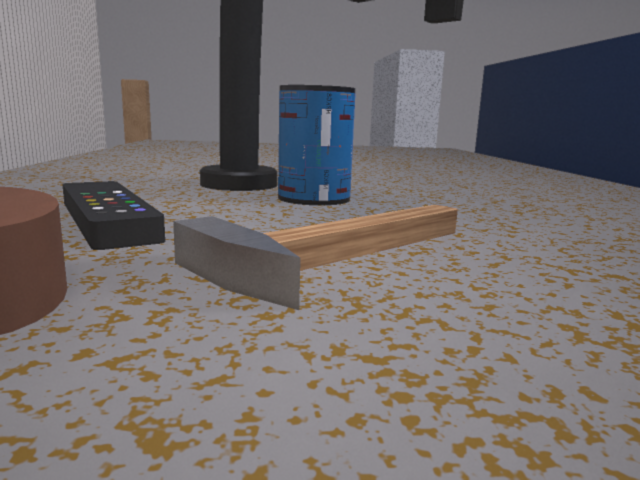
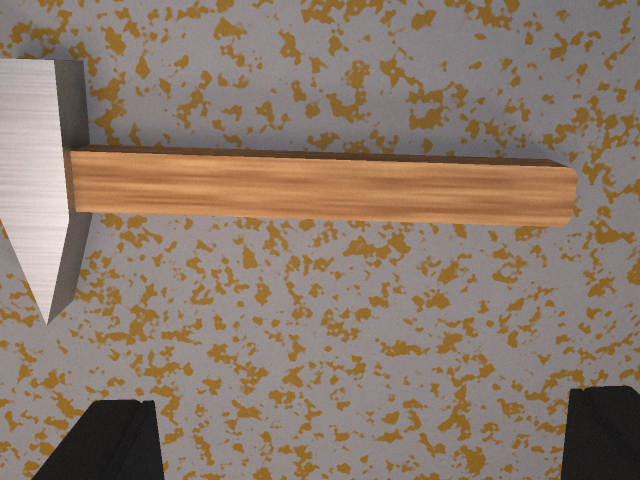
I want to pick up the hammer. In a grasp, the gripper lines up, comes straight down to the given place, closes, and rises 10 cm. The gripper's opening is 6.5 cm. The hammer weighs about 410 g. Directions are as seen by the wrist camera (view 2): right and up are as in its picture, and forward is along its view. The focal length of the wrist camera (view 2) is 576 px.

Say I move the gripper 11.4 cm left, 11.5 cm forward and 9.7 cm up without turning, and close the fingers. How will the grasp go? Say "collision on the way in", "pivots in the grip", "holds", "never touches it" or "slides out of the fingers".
holds

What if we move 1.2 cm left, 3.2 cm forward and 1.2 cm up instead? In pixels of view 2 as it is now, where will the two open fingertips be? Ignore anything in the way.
(149, 347) and (447, 338)

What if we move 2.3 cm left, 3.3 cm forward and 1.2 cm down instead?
(98, 453) and (394, 445)

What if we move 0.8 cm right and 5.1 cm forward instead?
(250, 379) and (509, 372)

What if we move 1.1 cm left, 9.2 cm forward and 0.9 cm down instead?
(206, 375) and (407, 370)

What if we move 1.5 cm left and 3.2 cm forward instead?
(133, 401) and (431, 392)

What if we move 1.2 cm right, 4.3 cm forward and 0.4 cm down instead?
(260, 405) and (534, 398)

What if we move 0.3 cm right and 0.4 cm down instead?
(179, 479) and (579, 469)
